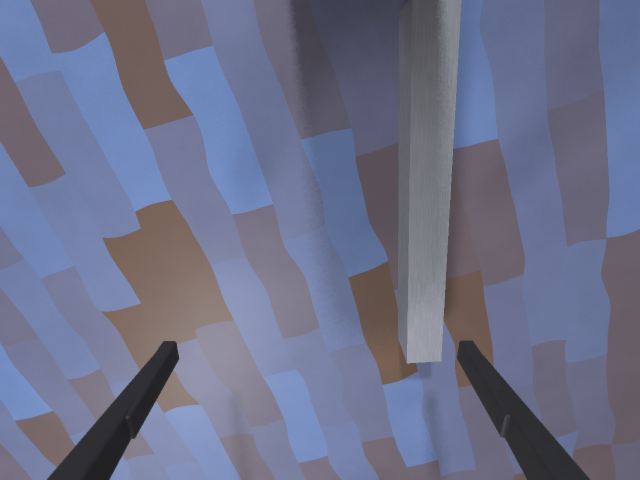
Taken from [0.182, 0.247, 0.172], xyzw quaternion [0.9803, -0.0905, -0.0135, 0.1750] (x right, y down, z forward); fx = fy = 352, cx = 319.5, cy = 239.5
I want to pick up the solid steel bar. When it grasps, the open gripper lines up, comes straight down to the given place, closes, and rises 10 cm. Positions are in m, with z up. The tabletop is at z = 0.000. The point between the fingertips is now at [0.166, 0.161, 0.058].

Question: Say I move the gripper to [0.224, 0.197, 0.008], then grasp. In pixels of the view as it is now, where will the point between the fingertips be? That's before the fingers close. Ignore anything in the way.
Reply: [423, 203]

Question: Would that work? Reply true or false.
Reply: true
